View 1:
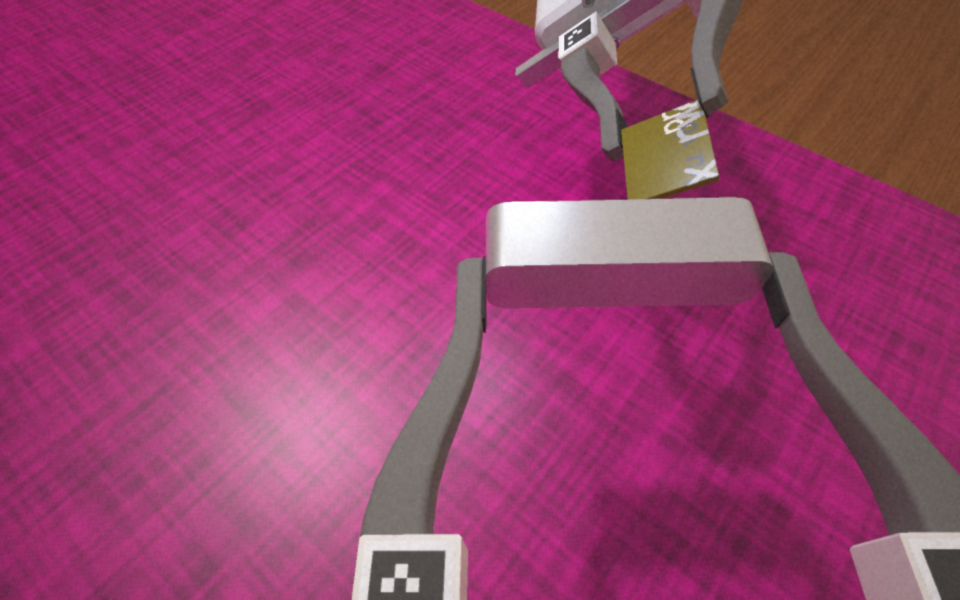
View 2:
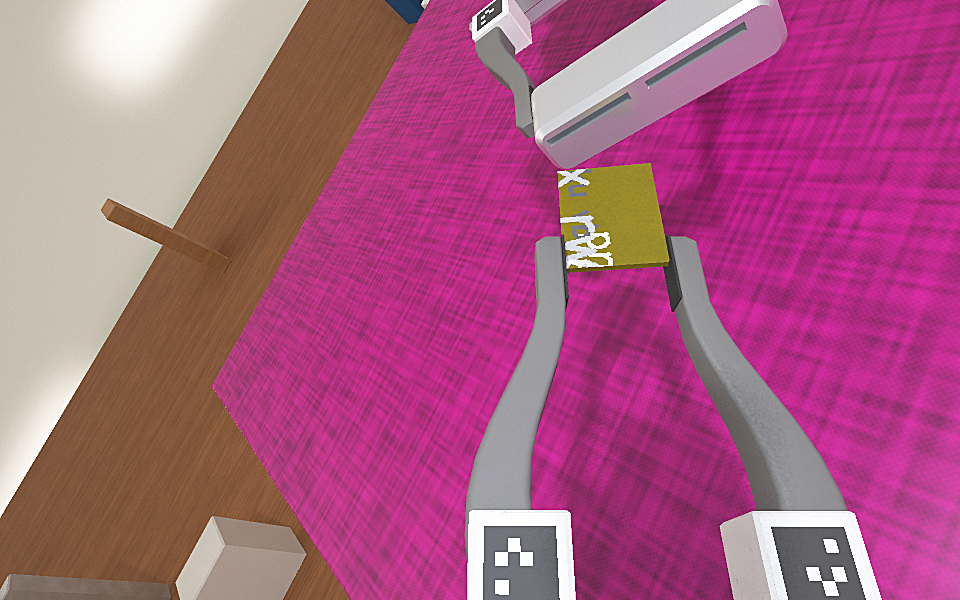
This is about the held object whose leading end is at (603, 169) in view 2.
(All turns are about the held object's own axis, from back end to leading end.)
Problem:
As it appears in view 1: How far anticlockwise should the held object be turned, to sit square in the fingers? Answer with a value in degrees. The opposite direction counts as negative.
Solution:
8

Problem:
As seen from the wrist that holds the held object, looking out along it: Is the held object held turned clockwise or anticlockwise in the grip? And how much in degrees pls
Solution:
8° anticlockwise

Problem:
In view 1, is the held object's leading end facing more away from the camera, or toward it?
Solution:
Toward
